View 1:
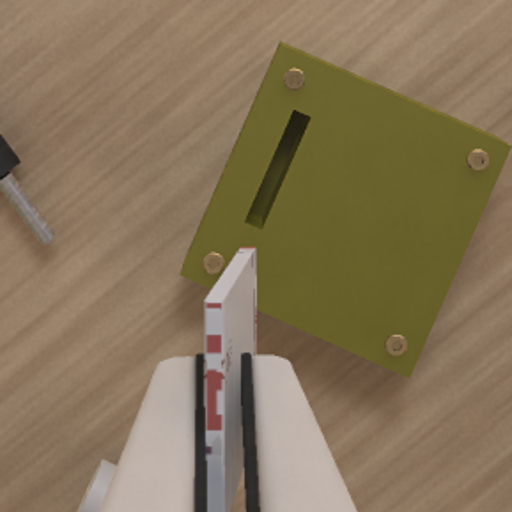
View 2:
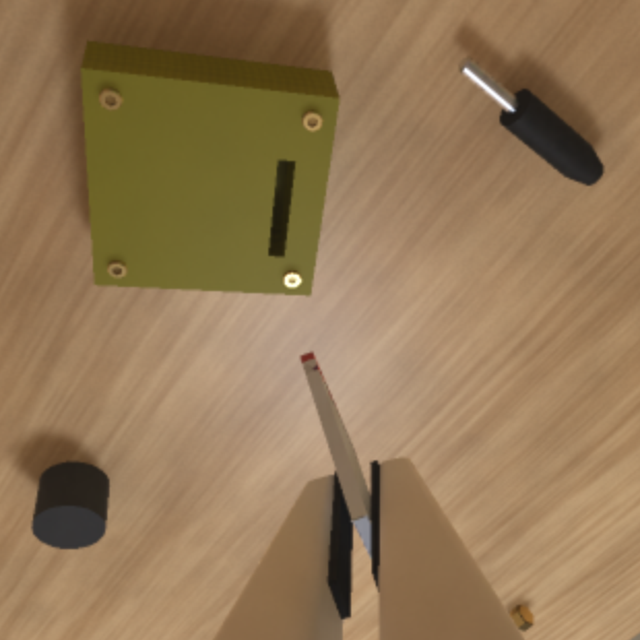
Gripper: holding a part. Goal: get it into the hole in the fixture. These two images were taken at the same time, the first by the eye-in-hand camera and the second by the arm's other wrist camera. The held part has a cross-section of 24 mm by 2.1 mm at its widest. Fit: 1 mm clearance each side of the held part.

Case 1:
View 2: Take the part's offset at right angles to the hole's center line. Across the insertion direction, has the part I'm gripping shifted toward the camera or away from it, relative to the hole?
It has shifted toward the camera.
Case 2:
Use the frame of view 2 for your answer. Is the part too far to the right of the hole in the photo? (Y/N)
Y
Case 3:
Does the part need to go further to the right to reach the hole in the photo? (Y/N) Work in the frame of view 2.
N
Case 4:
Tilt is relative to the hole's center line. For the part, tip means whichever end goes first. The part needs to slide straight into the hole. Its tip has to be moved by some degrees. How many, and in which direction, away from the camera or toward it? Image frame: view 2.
2.2 degrees, away from the camera.
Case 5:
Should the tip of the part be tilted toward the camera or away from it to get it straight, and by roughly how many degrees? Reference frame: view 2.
Away from the camera, 2.2°
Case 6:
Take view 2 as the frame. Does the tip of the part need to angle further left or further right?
Further right
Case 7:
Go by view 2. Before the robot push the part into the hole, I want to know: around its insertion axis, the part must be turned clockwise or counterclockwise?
Clockwise
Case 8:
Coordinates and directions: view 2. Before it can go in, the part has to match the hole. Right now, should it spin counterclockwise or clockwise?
clockwise
